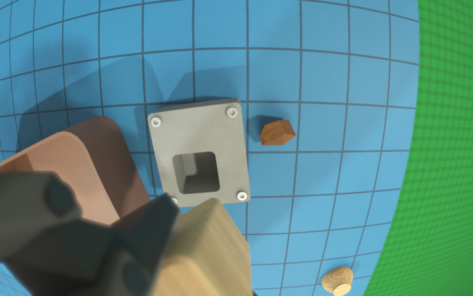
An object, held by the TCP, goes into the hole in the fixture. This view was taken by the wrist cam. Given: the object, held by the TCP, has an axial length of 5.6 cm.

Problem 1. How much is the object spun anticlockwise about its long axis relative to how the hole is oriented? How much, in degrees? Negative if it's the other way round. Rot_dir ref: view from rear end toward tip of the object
25

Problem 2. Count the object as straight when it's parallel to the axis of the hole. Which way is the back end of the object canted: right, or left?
It's canted left.

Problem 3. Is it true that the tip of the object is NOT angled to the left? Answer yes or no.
yes

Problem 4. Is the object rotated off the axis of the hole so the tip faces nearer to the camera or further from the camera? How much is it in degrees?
Further, 16 deg

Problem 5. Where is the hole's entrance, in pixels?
x=196, y=173

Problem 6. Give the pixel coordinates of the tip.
x=206, y=238

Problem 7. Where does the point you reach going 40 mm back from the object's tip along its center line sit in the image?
x=185, y=290

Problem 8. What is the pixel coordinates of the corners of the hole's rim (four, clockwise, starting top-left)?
x=171, y=155, x=214, y=150, x=220, y=191, x=179, y=194

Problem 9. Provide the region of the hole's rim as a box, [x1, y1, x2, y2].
[171, 150, 220, 194]

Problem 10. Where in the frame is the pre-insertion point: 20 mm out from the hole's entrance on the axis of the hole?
x=191, y=187

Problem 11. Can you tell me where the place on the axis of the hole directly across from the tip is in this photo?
x=173, y=234

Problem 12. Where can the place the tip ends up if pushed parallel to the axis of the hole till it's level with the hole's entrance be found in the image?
x=217, y=175
